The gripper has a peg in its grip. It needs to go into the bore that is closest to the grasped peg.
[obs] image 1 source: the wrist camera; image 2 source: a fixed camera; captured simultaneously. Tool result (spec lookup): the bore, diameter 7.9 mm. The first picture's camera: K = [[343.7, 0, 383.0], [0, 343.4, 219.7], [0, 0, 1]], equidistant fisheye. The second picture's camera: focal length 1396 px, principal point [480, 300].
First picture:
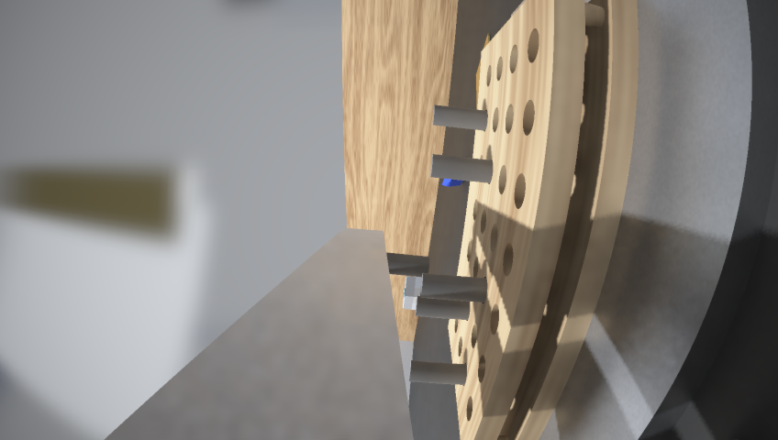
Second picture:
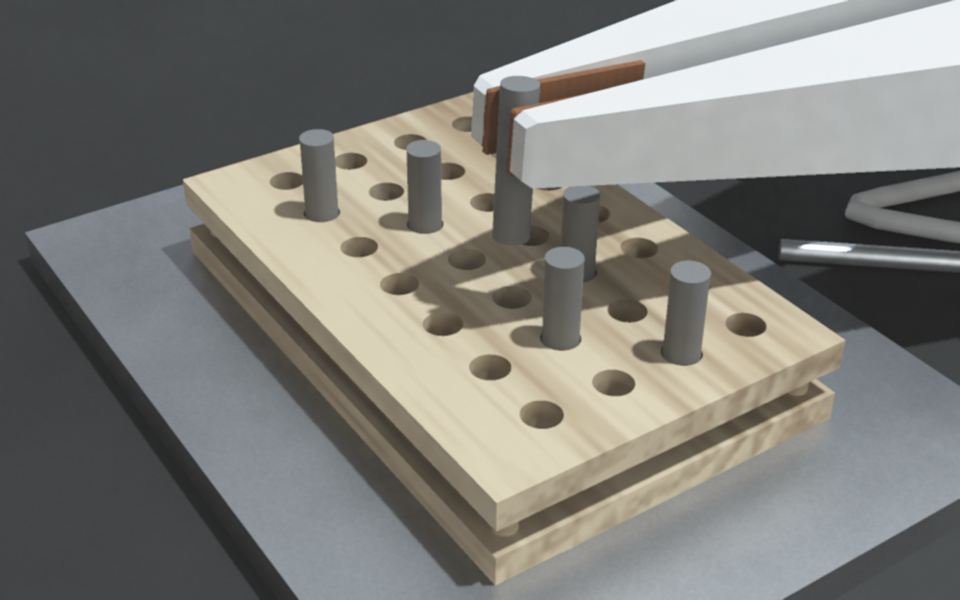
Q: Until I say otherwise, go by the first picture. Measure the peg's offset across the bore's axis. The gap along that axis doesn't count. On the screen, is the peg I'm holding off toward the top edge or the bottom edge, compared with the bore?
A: bottom

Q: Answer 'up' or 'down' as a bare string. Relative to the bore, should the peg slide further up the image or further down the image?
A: up

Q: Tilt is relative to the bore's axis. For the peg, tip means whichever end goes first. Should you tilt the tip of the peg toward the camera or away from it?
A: toward

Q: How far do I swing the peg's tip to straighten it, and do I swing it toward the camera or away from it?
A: 4°, toward the camera

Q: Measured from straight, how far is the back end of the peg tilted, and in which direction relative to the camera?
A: 4°, toward the camera

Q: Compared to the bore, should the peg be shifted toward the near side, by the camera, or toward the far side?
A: Toward the near side, 2.5 mm.

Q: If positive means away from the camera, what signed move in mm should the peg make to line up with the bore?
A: -2.5 mm

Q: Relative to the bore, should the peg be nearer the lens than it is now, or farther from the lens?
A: Nearer
